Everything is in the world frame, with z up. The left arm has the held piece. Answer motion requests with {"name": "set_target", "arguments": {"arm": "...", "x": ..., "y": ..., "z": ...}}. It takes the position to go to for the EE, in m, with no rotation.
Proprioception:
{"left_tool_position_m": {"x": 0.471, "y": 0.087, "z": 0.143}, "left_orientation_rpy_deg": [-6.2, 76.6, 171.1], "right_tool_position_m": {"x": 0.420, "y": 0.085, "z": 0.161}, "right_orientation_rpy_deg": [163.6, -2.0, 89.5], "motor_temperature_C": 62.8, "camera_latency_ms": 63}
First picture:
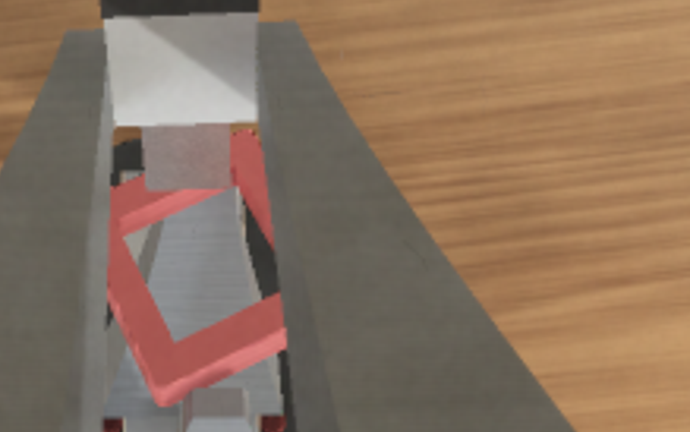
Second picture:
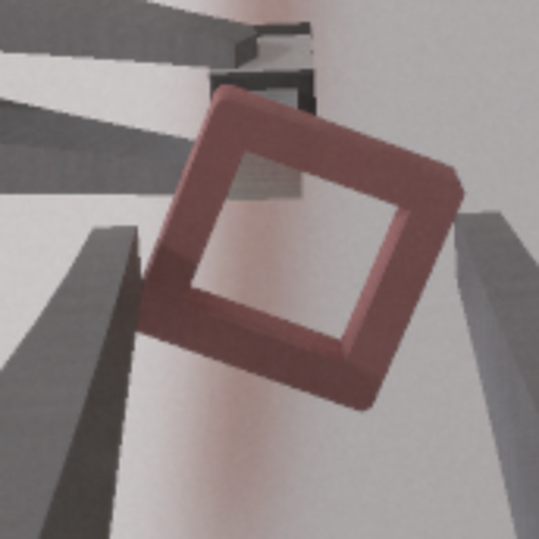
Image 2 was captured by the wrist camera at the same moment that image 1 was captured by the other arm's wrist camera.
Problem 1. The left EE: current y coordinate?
0.087

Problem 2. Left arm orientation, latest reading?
[-6.2, 76.6, 171.1]

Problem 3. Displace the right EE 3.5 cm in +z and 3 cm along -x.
{"name": "set_target", "arguments": {"arm": "right", "x": 0.390, "y": 0.085, "z": 0.196}}
